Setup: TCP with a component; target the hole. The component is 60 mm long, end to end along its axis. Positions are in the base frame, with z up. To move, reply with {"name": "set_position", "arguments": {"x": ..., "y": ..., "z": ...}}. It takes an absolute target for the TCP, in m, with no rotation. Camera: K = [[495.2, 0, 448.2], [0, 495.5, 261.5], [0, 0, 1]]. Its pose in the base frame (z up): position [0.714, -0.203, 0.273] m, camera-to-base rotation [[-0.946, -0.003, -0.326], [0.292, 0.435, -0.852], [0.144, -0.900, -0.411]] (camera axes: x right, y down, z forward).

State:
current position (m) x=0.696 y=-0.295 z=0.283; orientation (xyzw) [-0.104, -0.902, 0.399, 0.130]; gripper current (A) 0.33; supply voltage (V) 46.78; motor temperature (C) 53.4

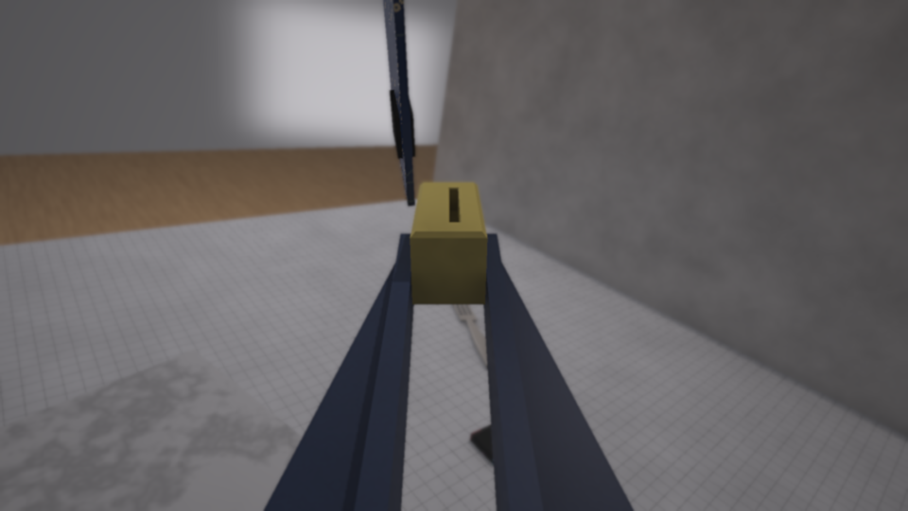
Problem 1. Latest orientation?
[-0.104, -0.902, 0.399, 0.130]
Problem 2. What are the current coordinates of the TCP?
x=0.696 y=-0.295 z=0.283
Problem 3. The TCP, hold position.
{"name": "set_position", "arguments": {"x": 0.696, "y": -0.295, "z": 0.283}}
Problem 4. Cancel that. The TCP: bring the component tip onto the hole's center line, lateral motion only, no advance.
{"name": "set_position", "arguments": {"x": 0.686, "y": -0.291, "z": 0.285}}
